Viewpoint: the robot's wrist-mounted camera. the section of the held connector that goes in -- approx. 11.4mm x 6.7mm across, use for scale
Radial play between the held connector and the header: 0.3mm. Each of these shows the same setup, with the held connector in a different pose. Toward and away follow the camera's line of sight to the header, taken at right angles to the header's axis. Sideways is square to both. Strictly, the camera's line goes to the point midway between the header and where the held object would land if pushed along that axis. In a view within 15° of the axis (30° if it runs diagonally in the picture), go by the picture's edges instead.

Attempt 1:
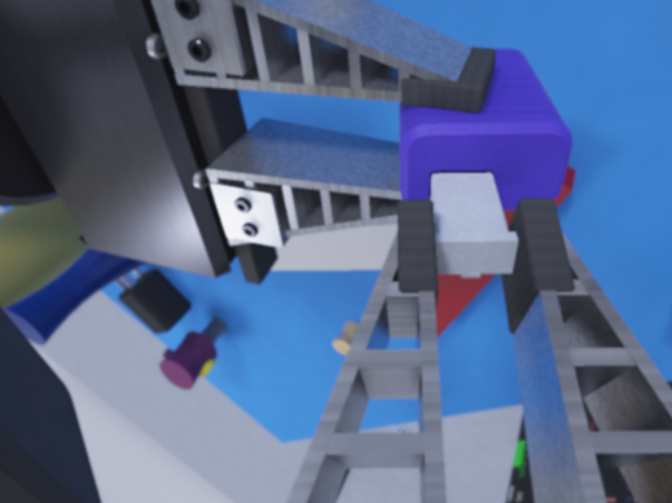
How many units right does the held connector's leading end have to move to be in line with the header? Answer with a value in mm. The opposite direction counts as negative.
0

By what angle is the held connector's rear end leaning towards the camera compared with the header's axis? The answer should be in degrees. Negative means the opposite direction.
0

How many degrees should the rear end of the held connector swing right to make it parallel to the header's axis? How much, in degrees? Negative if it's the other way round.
0

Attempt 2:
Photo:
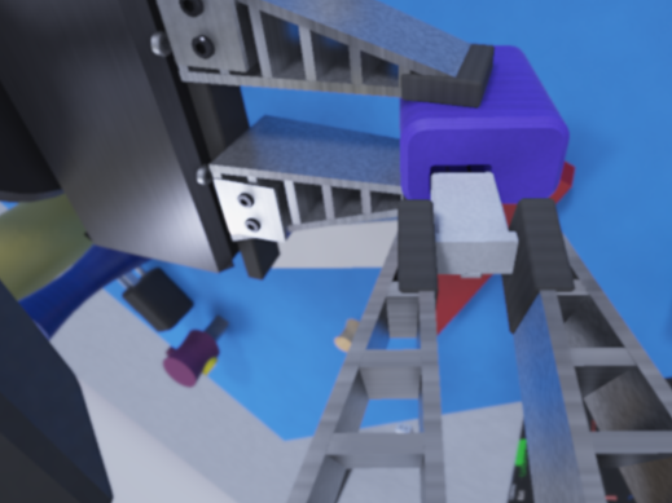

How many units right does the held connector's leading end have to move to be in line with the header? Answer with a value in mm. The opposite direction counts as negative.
0

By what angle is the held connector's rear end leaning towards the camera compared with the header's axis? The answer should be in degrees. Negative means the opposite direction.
0

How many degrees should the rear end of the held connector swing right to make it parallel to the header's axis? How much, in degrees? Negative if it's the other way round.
0

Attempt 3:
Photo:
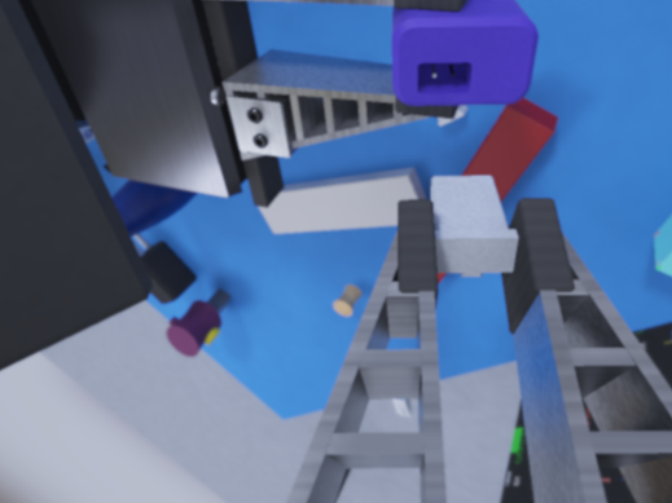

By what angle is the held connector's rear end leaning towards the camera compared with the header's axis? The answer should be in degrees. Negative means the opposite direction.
+3

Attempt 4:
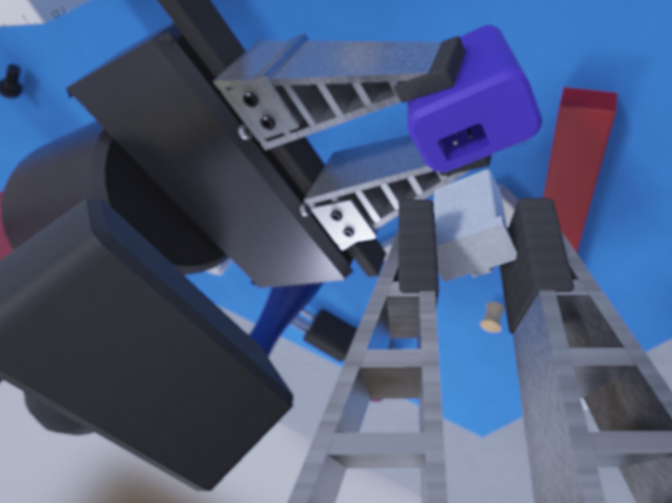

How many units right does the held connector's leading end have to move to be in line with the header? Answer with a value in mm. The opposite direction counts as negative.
+1

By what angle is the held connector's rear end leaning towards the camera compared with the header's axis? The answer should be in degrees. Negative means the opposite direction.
+6

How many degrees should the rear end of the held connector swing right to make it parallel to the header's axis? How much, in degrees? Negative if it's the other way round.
+4

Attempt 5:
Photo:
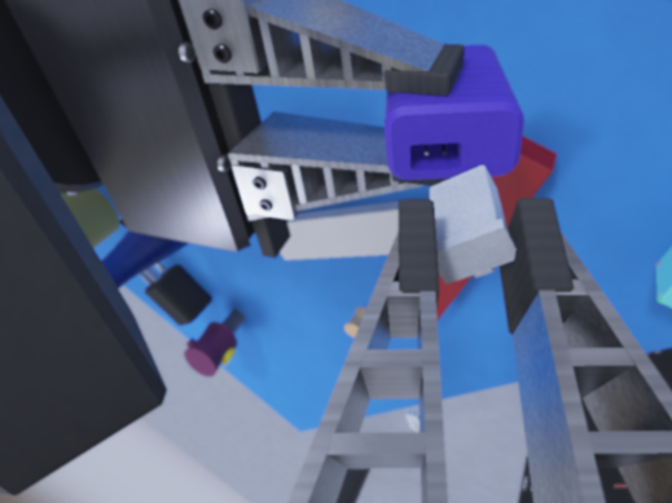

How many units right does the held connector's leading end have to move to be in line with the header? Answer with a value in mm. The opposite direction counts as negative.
-5

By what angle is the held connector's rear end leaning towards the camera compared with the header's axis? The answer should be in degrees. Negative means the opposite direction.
+2

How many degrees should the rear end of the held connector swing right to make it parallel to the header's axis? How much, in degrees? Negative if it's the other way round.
+1

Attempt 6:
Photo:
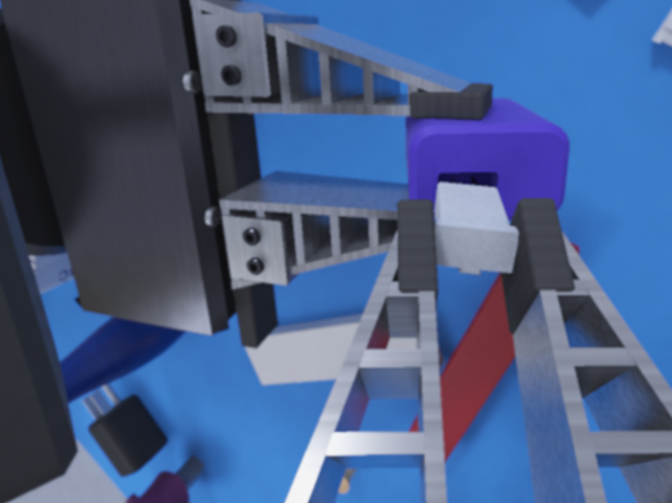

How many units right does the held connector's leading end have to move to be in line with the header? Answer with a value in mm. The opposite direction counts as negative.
+1

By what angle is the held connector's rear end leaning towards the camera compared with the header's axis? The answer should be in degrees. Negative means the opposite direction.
-2

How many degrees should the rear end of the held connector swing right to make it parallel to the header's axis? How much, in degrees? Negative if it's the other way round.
+5
